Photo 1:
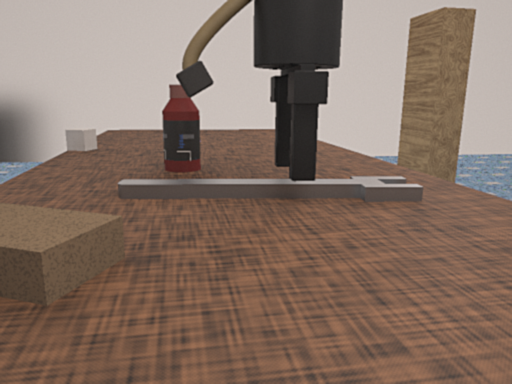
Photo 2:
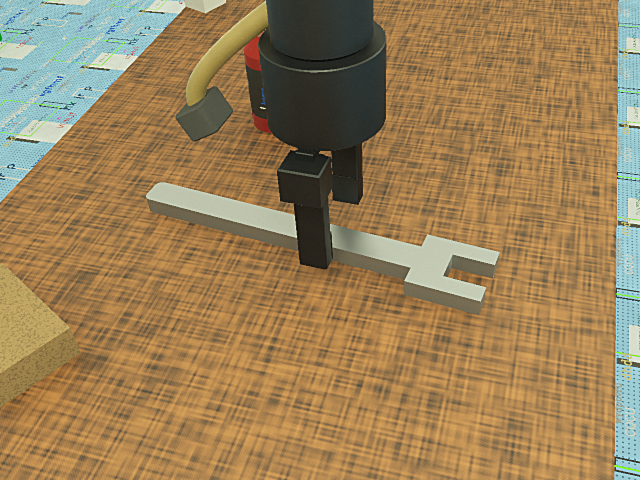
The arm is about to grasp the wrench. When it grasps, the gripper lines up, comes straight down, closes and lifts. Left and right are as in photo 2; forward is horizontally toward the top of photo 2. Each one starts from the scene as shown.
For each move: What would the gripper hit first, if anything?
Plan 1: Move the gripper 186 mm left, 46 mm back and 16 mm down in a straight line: The sponge
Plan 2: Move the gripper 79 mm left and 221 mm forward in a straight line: The bottle
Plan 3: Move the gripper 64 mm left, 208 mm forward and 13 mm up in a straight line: The bottle
